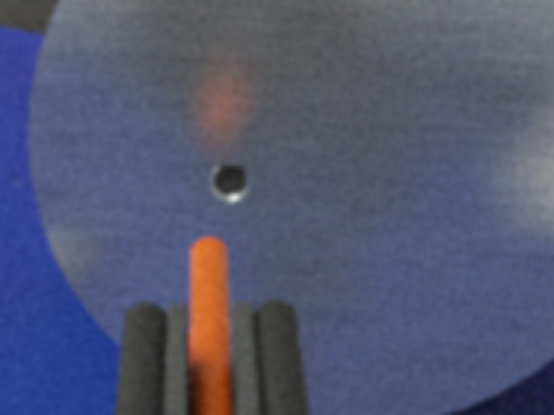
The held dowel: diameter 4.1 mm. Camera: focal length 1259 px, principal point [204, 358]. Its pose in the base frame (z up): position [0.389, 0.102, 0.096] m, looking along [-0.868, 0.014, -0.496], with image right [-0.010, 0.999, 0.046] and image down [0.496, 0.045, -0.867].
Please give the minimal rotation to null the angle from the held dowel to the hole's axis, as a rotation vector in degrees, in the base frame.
[0, -2, -2]
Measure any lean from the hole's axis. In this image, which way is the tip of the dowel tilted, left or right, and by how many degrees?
Left, 2.4 degrees
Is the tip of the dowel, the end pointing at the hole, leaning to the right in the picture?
No
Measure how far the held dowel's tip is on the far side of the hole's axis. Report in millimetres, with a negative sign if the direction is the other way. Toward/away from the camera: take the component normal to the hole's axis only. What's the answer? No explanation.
1.6
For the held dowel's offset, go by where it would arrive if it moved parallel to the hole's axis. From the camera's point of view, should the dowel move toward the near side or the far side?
Toward the near side.
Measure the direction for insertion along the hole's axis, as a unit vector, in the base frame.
[-1.00, 0.03, 0.00]
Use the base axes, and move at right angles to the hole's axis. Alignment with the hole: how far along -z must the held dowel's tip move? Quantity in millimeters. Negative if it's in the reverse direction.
-1.6
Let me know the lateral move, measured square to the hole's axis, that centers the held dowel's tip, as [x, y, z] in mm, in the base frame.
[0.0, 2.0, 1.6]
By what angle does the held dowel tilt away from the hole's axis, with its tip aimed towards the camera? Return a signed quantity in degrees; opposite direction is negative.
1.8
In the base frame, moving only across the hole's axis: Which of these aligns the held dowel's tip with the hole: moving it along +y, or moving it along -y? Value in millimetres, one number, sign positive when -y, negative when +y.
-2.0
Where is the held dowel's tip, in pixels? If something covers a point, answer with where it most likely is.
[209, 254]
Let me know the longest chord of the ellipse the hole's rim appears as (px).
35 px
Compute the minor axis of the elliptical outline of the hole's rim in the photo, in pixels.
32 px
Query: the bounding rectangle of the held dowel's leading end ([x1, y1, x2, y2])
[191, 237, 227, 270]
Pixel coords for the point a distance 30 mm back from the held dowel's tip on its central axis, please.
[211, 400]
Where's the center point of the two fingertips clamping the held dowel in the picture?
[211, 362]
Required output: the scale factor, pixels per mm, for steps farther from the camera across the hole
7.5
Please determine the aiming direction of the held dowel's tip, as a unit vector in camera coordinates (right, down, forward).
[0.00, -0.52, 0.85]
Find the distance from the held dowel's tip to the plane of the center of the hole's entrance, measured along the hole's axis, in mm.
18.1 mm
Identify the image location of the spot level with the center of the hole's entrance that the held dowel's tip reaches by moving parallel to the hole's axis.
[213, 192]
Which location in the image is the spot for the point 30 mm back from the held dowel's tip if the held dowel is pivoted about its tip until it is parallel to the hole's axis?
[198, 391]
